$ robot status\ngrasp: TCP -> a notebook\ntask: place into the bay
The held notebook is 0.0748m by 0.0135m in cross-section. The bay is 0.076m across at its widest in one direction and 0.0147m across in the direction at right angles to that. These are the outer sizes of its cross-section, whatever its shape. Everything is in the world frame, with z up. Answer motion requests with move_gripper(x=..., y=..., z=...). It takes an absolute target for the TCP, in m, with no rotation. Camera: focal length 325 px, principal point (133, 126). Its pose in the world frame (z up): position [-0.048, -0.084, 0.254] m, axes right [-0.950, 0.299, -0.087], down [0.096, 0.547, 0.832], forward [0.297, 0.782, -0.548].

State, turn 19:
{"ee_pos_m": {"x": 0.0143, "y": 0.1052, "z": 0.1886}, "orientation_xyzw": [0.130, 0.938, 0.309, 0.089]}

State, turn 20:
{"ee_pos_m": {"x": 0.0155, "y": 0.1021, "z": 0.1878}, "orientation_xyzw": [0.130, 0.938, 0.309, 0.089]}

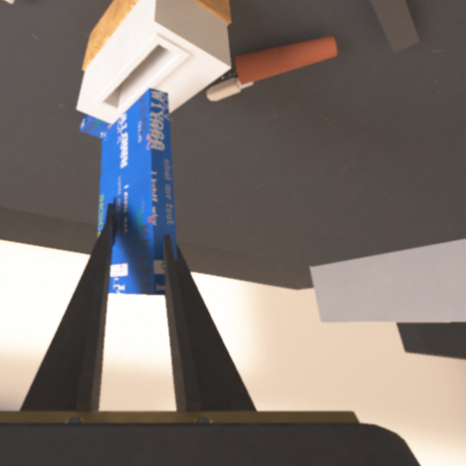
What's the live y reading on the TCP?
0.1021

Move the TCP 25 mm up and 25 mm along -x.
move_gripper(x=-0.0095, y=0.1021, z=0.2128)
